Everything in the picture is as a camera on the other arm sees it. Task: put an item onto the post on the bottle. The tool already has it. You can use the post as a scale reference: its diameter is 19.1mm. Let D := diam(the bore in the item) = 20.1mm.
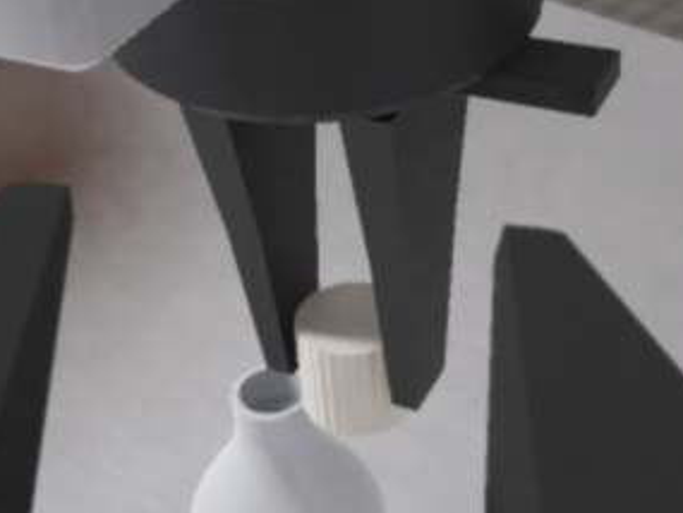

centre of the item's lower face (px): [359, 397]
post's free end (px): [271, 390]
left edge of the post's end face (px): [231, 395]
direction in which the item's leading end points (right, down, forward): [0.09, 0.85, 0.52]
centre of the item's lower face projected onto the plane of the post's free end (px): [360, 412]
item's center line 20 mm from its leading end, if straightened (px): [352, 328]

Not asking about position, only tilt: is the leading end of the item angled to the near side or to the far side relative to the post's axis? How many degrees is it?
0.0 degrees

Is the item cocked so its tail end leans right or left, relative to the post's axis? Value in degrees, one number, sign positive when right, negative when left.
0.0

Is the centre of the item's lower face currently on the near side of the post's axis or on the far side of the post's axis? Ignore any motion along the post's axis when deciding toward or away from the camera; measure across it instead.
near side

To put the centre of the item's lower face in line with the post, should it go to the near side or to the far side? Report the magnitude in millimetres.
far side, 11 mm
